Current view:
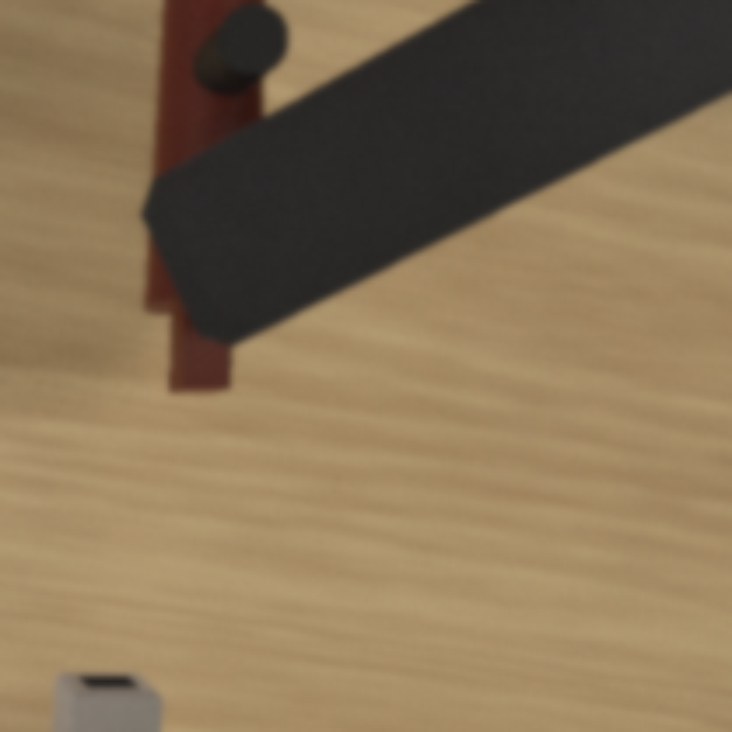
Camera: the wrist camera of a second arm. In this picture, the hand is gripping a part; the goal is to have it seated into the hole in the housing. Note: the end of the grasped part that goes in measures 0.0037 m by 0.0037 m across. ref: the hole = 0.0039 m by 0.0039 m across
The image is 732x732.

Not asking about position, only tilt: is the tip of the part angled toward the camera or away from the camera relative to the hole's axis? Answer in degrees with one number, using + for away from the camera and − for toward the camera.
-8

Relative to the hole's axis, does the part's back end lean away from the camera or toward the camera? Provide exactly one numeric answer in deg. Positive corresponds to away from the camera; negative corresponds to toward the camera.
8

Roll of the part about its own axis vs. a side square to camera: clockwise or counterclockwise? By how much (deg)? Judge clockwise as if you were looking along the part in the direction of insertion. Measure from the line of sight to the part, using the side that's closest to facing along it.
Unclear from this view: probably between 12 degrees clockwise and 20 degrees counterclockwise. A closer look or another angle would help.

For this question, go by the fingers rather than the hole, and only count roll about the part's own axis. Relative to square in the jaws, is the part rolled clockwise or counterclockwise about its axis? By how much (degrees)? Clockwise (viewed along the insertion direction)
Hard to tell from this view: somewhere between 1 degree counterclockwise and 34 degrees counterclockwise. I'd look again from closer, or from another side.

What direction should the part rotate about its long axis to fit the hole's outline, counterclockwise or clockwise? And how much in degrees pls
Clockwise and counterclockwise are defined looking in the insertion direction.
Hard to tell from this view: probably between 8 degrees clockwise and 25 degrees counterclockwise. A closer look or another angle would help.

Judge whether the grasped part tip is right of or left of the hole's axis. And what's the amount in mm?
Right, 5 mm

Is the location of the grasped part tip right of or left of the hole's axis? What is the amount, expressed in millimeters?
Right, 5 mm

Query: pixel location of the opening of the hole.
[108, 681]

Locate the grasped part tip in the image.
[199, 391]

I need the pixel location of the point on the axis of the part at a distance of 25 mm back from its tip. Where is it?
[211, 41]

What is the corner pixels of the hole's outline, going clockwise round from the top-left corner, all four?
[77, 675], [127, 675], [139, 687], [88, 687]

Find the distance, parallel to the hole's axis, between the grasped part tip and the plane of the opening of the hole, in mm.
22 mm

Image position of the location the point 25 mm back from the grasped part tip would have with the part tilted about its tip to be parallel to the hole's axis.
[225, 30]

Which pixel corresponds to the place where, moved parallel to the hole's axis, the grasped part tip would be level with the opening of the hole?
[178, 680]
